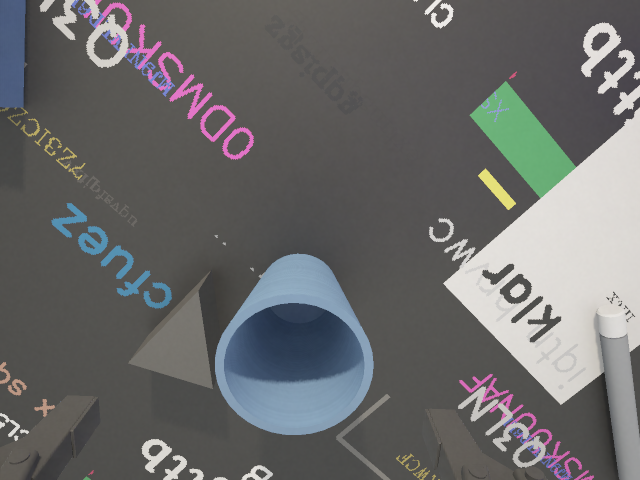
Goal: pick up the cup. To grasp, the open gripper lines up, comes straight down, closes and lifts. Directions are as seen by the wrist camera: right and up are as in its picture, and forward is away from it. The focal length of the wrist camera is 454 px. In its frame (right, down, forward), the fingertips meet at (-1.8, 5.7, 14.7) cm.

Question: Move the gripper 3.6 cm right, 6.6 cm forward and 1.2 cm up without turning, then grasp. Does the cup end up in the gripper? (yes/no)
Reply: no
